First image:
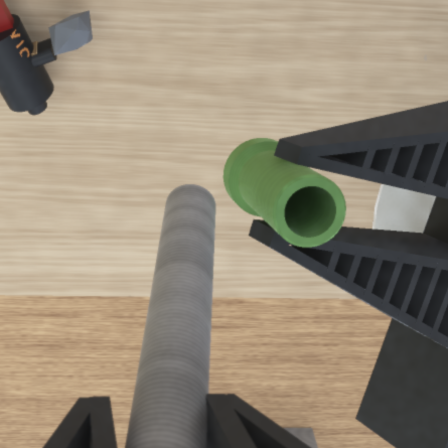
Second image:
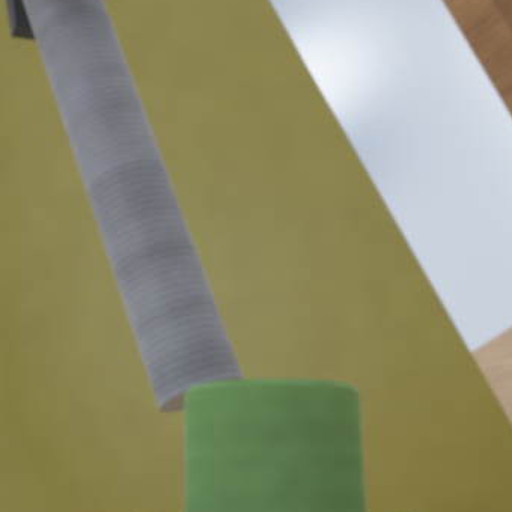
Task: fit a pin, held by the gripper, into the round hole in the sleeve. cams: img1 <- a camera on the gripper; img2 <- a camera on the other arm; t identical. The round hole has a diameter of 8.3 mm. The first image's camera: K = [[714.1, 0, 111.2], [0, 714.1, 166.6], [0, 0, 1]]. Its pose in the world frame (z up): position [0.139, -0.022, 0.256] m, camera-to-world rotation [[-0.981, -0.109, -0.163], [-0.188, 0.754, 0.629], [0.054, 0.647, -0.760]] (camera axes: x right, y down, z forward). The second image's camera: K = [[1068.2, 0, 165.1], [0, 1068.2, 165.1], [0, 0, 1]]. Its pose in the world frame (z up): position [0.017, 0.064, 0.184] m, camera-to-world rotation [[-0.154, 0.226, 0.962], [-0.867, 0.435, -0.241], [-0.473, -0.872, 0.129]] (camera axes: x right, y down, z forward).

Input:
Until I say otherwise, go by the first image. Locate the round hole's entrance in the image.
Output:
(310, 211)
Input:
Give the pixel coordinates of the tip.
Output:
(190, 206)
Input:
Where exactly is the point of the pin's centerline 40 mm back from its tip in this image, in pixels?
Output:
(170, 397)
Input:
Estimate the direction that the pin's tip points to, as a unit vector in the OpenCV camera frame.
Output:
[0.15, -0.44, 0.88]
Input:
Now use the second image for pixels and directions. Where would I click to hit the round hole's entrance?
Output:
(271, 388)
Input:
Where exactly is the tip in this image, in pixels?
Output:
(201, 395)
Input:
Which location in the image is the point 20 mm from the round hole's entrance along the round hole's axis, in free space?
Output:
(262, 112)
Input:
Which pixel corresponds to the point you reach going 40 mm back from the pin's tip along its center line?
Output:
(68, 17)
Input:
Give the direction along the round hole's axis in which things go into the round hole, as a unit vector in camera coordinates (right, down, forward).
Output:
[0.00, 0.95, -0.31]
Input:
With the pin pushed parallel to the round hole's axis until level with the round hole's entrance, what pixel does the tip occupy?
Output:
(202, 412)
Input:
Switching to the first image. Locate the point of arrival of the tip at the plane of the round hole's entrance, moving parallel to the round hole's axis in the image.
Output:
(189, 204)
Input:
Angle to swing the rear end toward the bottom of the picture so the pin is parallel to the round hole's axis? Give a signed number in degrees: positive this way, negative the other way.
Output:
-15.8
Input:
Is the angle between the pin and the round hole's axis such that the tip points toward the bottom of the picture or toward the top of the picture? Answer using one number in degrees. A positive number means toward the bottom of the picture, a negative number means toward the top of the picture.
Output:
-15.8
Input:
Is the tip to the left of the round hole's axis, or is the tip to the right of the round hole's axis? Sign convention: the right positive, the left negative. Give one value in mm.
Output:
-19.1
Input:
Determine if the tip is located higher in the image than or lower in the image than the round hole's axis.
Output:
higher
